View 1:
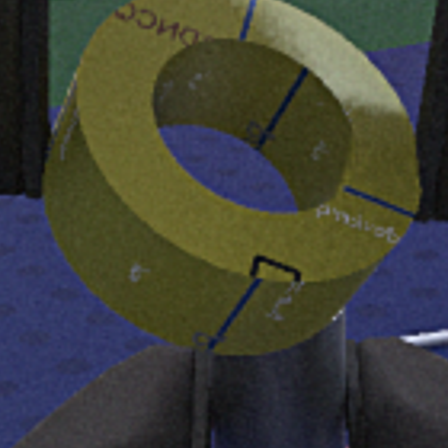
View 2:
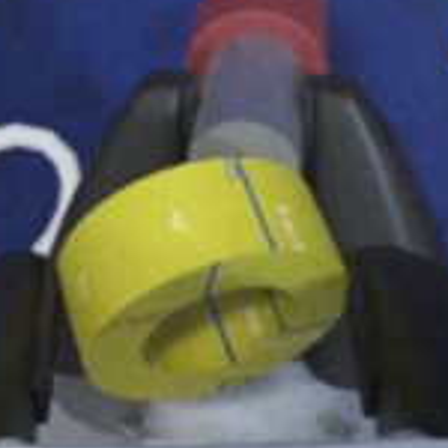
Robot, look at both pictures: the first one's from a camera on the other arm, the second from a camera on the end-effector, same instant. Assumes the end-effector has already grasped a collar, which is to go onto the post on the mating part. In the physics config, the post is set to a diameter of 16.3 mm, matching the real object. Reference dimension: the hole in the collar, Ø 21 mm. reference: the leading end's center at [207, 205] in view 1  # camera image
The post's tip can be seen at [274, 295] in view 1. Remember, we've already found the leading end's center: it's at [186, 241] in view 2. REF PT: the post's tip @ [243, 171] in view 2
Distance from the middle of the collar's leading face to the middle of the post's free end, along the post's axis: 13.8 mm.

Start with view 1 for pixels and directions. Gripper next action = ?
Tilt the collar's rear end 22° left and 24° farther from the camera, pivoting on its leading end. Shift the collar 7 mm right and 3 mm farther from the camera. Then guide it straight on.
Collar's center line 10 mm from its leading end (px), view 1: [240, 149]
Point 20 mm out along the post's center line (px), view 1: [269, 138]
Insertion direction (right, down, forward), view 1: [0.00, 0.88, 0.48]
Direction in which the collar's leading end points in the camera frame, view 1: [-0.40, 0.58, 0.71]
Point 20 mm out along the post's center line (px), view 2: [233, 252]
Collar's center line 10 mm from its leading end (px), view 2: [209, 303]
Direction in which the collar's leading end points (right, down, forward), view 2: [-0.33, -0.73, 0.60]
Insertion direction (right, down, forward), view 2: [0.06, -0.46, 0.89]
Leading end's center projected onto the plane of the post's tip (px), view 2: [196, 186]
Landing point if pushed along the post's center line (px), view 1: [213, 312]
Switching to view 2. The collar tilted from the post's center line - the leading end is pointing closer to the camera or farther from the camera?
Closer
